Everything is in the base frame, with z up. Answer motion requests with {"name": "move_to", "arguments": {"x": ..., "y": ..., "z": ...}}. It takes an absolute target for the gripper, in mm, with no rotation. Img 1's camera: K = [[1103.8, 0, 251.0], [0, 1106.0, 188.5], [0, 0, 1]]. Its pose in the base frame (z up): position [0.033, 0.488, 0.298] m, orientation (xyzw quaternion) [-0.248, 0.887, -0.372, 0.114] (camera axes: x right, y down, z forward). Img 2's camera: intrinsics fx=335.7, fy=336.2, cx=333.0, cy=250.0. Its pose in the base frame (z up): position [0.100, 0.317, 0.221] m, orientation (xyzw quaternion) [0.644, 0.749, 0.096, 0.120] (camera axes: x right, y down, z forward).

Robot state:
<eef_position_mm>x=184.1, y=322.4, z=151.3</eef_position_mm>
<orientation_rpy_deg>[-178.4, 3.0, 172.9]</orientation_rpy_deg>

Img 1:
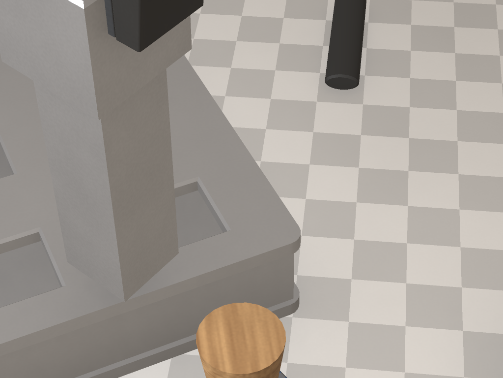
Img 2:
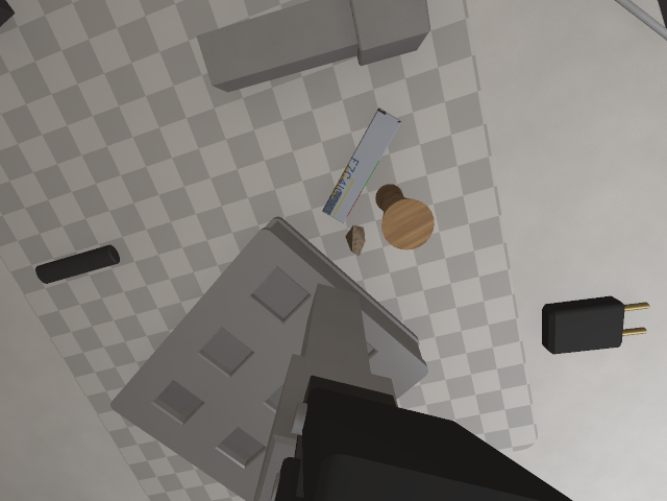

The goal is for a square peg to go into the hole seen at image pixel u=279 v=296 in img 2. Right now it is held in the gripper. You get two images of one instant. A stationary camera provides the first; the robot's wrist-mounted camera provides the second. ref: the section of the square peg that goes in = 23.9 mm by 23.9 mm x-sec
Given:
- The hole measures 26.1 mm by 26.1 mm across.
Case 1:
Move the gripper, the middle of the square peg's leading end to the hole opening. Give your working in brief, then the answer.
Now at x=184.1, y=322.4, z=151.3
Move by x=4.4, y=-33.0, z=-12.9
x: 184.1 + 4.4 = 188.5
y: 322.4 - 33.0 = 289.4
z: 151.3 - 12.9 = 138.4
Final answer: {"name": "move_to", "arguments": {"x": 188.5, "y": 289.4, "z": 138.4}}
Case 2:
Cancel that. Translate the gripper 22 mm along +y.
{"name": "move_to", "arguments": {"x": 184.1, "y": 344.4, "z": 151.3}}
